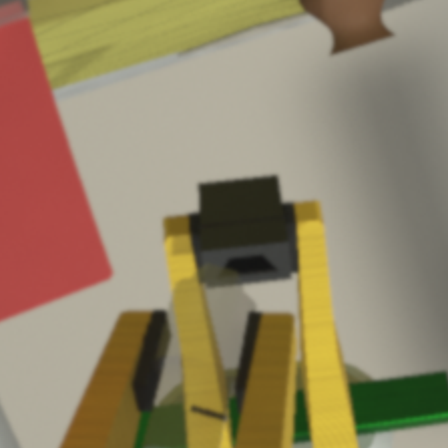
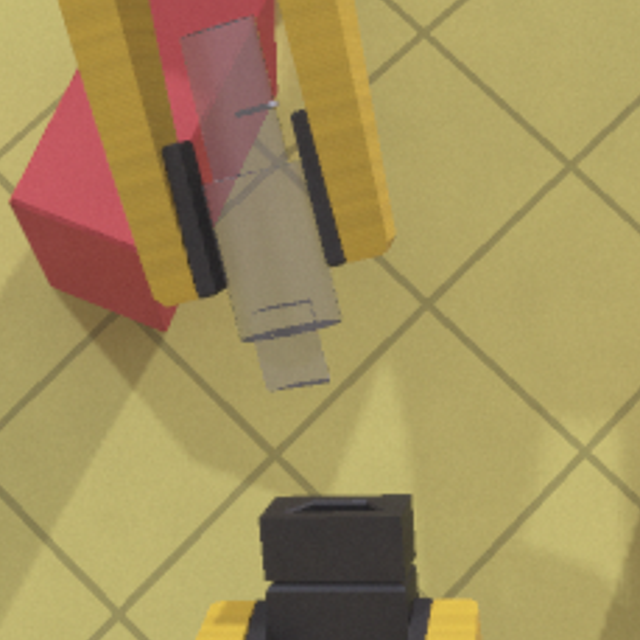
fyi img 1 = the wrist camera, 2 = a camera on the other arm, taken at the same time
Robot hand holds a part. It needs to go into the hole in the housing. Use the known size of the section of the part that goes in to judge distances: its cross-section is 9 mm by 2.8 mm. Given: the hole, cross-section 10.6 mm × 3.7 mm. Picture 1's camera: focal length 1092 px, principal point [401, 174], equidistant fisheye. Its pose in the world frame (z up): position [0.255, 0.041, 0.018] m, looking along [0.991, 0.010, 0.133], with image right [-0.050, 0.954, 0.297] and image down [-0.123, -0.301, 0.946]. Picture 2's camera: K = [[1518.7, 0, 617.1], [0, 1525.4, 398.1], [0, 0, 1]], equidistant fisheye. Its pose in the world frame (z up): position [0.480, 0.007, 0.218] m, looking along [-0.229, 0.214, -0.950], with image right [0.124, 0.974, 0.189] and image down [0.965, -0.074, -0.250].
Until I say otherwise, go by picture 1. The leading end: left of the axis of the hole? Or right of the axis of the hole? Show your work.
Leading end at [220, 273], hole at [247, 265]
Gap along the axis ≈ 12.2 mm
Pushed straight in, it lands at [218, 231]
Its miss has a component of 25.9 px left
Scale that way ≈ 5.55 px/mm
Offset = 25.9 / 5.55 = 4.7 mm
Answer: left

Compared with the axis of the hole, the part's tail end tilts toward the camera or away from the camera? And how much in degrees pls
away, 1°

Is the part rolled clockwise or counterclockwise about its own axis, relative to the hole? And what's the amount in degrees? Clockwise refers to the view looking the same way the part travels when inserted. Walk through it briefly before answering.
Across its leading end, its midline runs from [196, 265] to [245, 280]
Matched to the hole, that would run from [195, 273] to [246, 273]
So it's rolled about 21° clockwise
Answer: clockwise, 21°

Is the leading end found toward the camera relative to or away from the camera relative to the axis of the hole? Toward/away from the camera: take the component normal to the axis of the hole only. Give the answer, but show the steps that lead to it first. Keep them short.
Picture 1: leading end at [220, 273], hole at [247, 265]
Picture 2: leading end at [305, 384], hole at [336, 506]
Let g be the gap along the axis, d the offset away from picture 1's camera, and s the offset to the right in picture 1
s ≈ -4.7 mm
In picture 1 it looks 0.9 mm out along the axis: 0.6 g + 0.8 d + 0.02 s = 0.9
In picture 2 it looks 14.2 mm out along the axis: 0.96 g - 0.27 d - 0.07 s = 14.2
Solving: g = 12.2 mm, d = -7.9 mm
Answer: toward
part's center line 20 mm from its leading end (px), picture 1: [202, 354]
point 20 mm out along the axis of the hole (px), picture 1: [254, 337]
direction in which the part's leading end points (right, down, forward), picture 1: [0.01, -0.55, 0.83]
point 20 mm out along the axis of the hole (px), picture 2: [323, 327]
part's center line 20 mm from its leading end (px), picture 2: [261, 214]
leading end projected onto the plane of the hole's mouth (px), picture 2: [312, 486]
